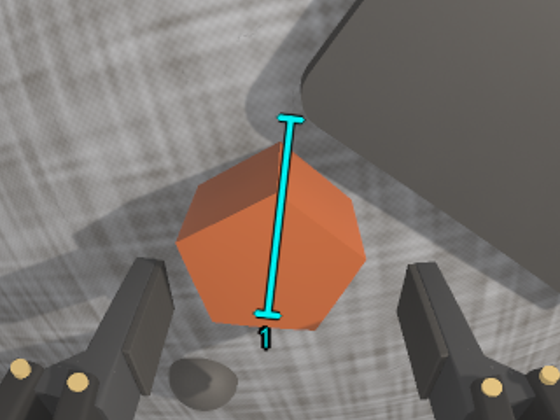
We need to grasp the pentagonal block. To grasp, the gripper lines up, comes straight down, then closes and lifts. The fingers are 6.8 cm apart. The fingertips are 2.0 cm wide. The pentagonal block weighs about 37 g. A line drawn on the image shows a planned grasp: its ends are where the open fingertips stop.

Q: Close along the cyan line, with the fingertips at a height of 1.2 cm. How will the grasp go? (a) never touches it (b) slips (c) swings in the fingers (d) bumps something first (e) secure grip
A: e
